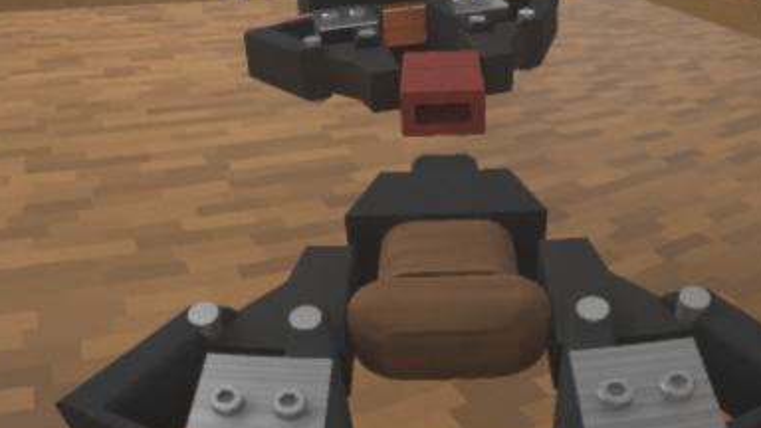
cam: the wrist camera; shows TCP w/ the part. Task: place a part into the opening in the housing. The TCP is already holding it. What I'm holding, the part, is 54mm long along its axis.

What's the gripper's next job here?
It's lined up and straight, so guide it straight in.

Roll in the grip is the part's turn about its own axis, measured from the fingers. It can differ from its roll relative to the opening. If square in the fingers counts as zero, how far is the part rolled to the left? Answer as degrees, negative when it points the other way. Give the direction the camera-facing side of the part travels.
0

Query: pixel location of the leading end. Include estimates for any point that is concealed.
(444, 162)

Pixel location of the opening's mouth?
(442, 113)

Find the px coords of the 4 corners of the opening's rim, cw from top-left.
(414, 104), (471, 102), (471, 123), (415, 124)

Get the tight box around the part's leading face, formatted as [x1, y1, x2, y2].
[420, 153, 467, 170]

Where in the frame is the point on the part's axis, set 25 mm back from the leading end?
(446, 235)

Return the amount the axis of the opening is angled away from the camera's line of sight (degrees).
28

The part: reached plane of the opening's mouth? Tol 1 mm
no

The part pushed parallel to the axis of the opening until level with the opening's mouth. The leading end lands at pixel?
(442, 113)
